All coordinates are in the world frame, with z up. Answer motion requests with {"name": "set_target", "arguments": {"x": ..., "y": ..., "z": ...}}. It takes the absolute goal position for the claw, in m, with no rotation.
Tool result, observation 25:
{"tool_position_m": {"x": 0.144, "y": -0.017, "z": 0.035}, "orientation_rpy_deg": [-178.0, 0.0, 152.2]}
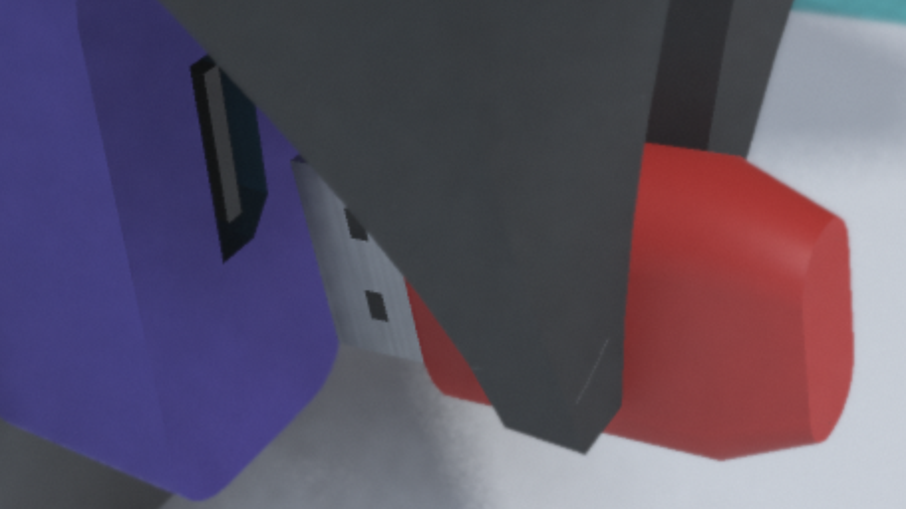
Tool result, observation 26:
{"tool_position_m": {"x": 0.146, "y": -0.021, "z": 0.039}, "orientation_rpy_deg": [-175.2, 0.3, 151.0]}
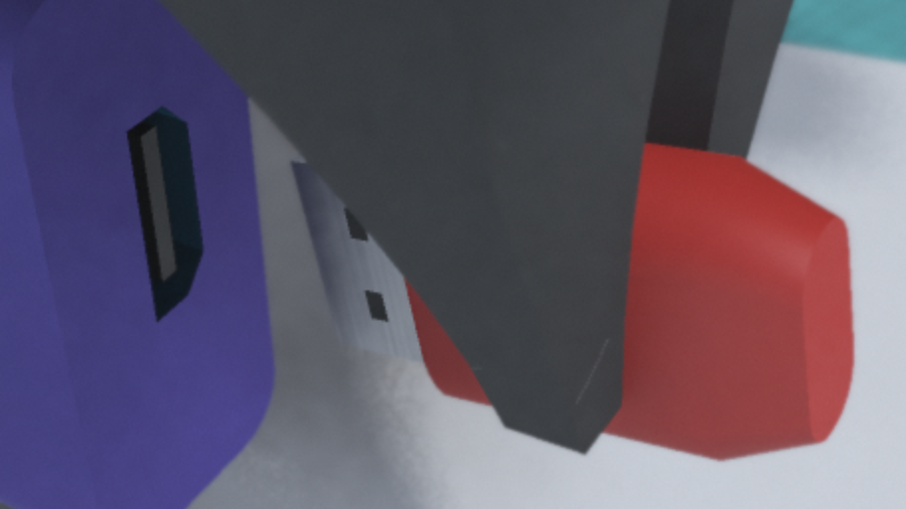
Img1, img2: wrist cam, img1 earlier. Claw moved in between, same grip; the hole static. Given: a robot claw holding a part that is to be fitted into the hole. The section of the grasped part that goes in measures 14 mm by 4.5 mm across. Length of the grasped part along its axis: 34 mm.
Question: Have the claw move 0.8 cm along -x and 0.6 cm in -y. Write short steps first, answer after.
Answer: Now at {"x": 0.146, "y": -0.021, "z": 0.039}
Move by {"x": -0.008, "y": -0.006, "z": 0.000}
x: 0.146 - 0.008 = 0.138
y: -0.021 - 0.006 = -0.027
z: 0.039 + 0.000 = 0.039
Answer: {"name": "set_target", "arguments": {"x": 0.138, "y": -0.027, "z": 0.039}}
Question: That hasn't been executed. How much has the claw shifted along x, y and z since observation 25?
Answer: {"x": 0.002, "y": -0.004, "z": 0.004}
